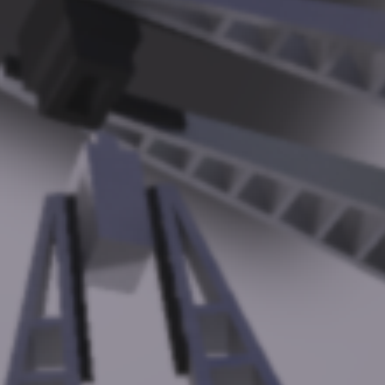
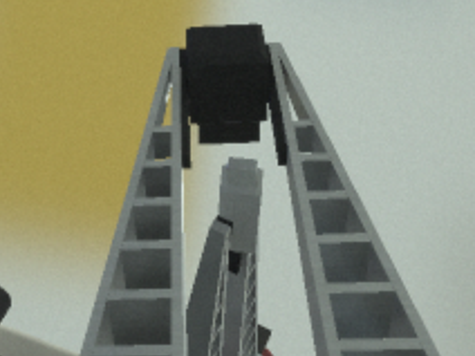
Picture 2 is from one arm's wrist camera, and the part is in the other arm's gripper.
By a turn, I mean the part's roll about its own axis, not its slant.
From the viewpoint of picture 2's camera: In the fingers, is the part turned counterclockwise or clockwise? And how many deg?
counterclockwise, 21°
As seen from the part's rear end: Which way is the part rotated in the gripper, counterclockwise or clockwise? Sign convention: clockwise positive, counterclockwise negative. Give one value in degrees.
21
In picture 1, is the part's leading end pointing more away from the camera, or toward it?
away
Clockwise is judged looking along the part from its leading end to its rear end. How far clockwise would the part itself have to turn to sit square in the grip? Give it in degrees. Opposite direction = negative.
21
